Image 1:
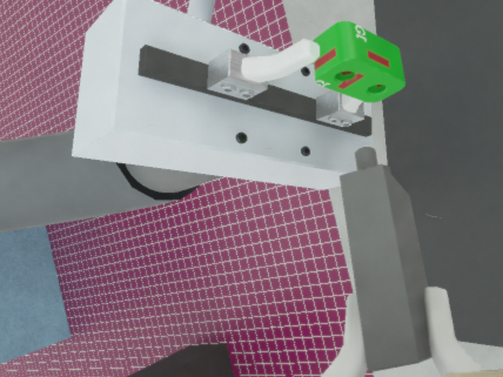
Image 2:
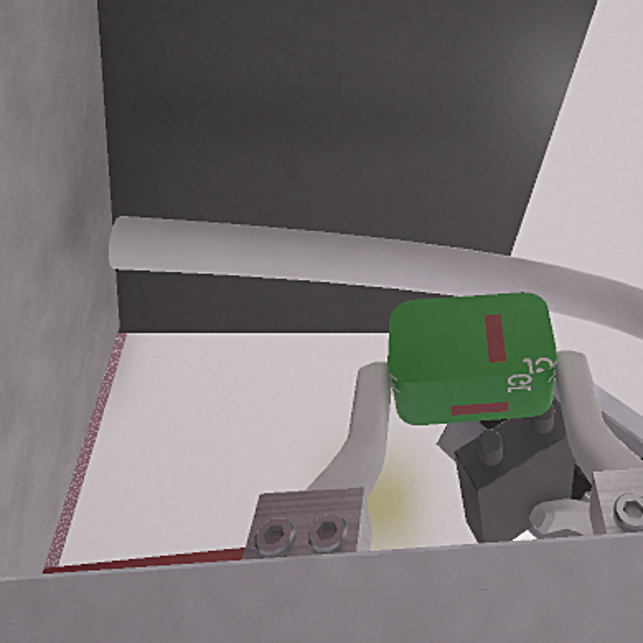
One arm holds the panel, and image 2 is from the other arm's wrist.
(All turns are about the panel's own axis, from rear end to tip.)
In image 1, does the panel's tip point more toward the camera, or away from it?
Away
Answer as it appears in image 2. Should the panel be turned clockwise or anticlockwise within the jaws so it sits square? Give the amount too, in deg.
Anticlockwise, 14°
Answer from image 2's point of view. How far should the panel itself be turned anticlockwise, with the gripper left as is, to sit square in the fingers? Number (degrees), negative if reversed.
14
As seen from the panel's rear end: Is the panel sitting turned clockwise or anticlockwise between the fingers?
Anticlockwise
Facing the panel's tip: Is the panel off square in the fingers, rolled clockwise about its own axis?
Yes
